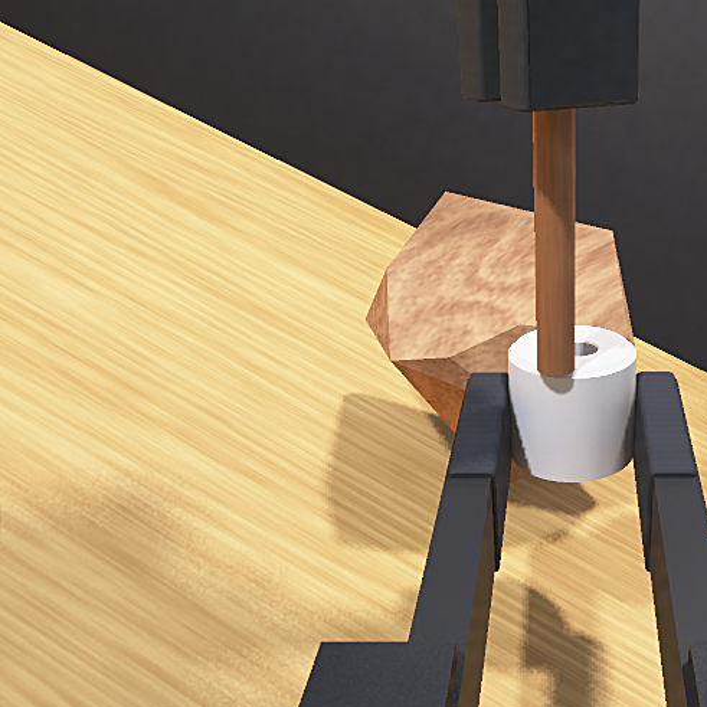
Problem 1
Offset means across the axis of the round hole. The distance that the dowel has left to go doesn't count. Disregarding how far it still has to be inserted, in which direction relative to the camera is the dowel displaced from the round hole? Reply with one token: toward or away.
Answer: toward
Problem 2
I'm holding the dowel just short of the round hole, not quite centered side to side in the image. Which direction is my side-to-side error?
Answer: Leftward.
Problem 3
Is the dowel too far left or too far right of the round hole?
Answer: left
